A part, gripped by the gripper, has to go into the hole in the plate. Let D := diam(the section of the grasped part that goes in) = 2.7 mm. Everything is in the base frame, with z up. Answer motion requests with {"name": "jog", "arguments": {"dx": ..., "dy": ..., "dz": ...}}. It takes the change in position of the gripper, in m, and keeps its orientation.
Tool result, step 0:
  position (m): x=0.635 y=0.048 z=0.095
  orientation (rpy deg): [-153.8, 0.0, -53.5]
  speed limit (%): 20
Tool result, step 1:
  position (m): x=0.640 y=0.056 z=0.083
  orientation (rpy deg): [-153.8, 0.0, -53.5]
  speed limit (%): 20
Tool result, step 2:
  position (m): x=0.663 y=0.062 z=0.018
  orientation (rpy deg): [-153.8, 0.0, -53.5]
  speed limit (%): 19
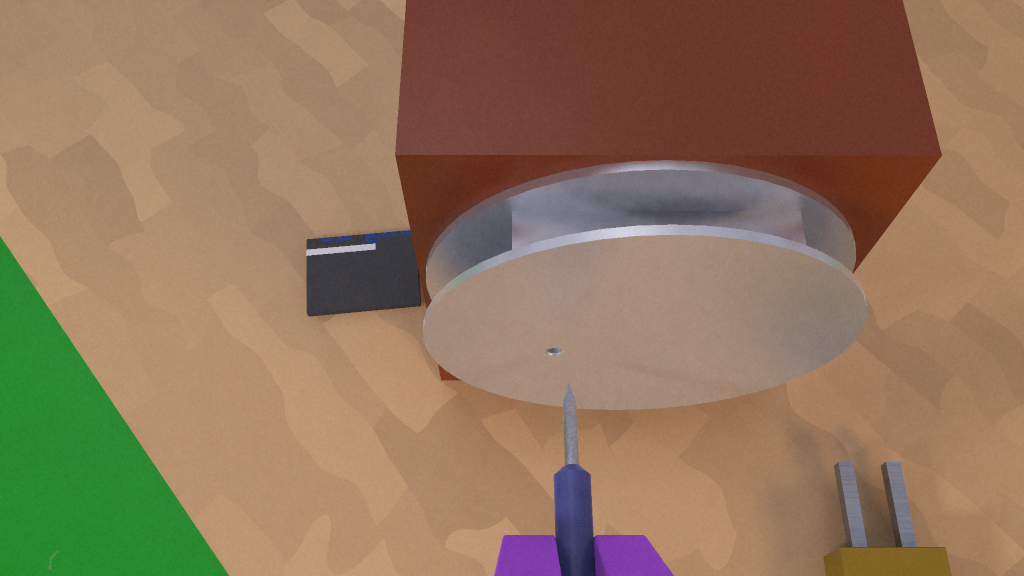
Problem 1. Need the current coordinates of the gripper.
x=0.663 y=0.062 z=0.018
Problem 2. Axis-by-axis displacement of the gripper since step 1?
x=0.023 y=0.006 z=-0.065
